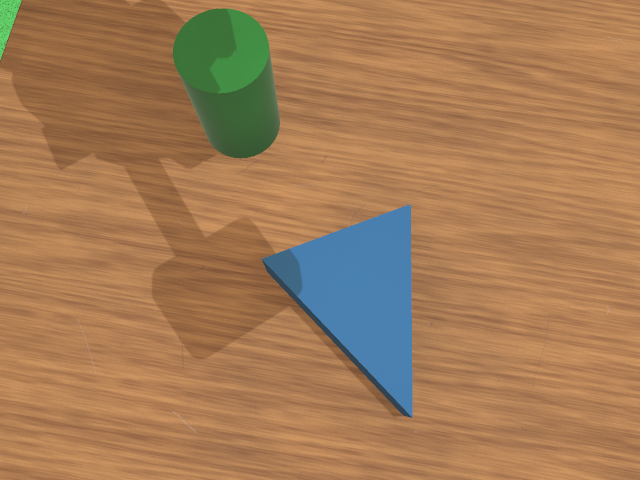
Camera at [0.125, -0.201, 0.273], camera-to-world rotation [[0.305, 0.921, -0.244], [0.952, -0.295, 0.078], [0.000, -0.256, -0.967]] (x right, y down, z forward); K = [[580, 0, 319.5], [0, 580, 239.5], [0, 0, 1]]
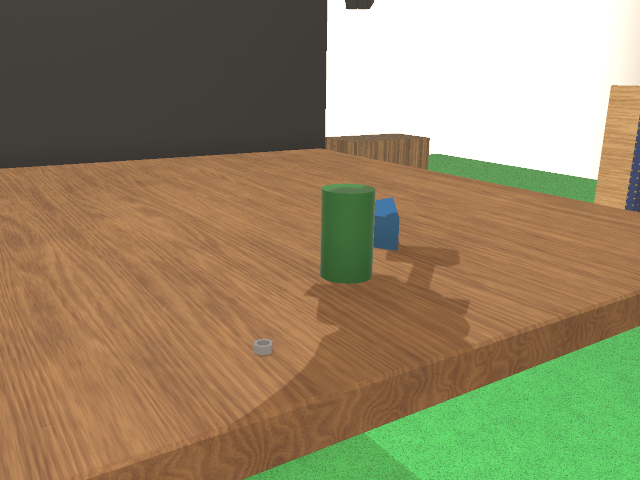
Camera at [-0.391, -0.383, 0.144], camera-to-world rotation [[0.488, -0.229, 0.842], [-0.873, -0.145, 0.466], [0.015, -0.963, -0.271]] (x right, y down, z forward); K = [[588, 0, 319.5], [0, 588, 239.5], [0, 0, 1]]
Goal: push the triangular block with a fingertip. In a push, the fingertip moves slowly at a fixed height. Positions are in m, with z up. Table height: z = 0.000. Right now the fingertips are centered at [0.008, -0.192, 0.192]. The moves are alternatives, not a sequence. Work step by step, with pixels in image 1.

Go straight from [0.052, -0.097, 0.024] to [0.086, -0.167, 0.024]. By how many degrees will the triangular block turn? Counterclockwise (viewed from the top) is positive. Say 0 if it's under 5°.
Center of mass: [358, 295]
Path: [487, 166] to [367, 281]
Looking along the push, its line passes 0.001 m right of the center of mass.
The fingertip meets that side 45° from head-on, so it slides along it, and the force ends up right of the center of mass.
That turns it counterclockwise.
Answer: 23

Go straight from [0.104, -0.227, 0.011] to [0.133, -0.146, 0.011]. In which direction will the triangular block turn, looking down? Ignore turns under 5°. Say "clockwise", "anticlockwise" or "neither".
Center of mass: [358, 295]
Path: [249, 366] to [445, 372]
Looking along the push, its line passes 0.033 m right of the center of mass.
Pushing on the right turns it counterclockwise.
Answer: anticlockwise
